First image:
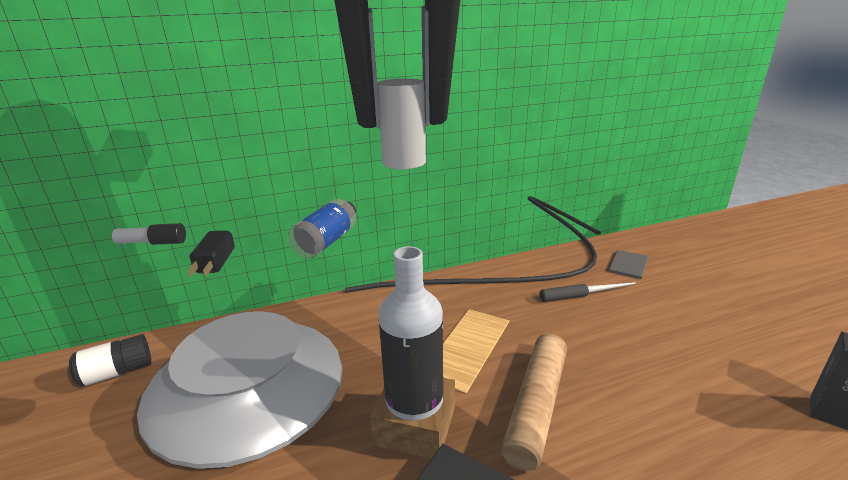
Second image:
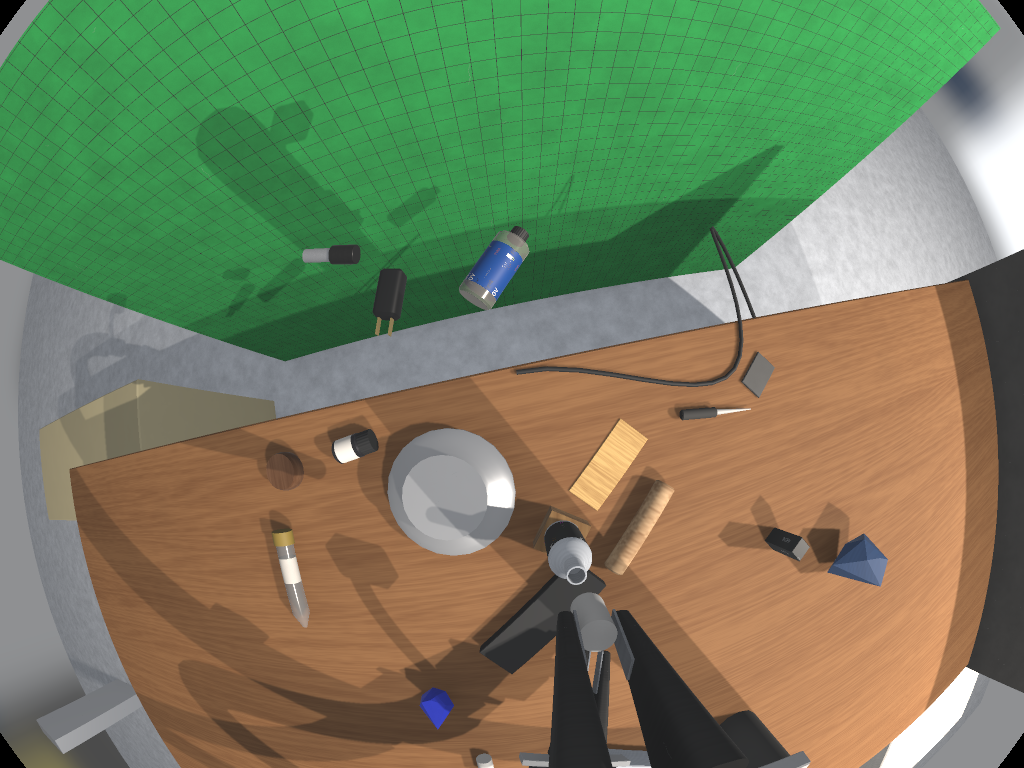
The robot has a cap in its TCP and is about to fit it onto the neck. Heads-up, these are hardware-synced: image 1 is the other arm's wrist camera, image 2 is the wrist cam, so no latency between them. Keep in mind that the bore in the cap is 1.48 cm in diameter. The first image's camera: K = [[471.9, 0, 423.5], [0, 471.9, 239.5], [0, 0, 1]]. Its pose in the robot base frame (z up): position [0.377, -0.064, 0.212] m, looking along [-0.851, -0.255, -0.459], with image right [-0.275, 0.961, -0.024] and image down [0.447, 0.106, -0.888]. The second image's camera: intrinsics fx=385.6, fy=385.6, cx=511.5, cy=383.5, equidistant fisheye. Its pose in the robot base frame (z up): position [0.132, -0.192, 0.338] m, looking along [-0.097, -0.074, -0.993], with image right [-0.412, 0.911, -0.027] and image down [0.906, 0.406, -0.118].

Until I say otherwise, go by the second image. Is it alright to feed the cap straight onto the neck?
No. Shift the cap 1 mm nearer to the camera. Then slide it straight on.
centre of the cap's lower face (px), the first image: (404, 162)
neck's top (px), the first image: (407, 252)
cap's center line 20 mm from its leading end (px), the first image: (401, 112)
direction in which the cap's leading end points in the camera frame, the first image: [0.02, 0.89, 0.46]
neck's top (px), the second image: (576, 575)
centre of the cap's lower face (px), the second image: (587, 607)
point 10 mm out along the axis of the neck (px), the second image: (578, 581)
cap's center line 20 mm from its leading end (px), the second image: (593, 624)
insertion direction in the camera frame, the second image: [0.03, 0.12, 0.99]
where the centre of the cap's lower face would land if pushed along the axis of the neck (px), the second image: (576, 577)
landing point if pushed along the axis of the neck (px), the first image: (408, 254)

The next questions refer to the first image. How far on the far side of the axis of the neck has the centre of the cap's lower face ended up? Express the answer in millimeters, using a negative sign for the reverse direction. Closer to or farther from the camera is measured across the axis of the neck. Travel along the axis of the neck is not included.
-2
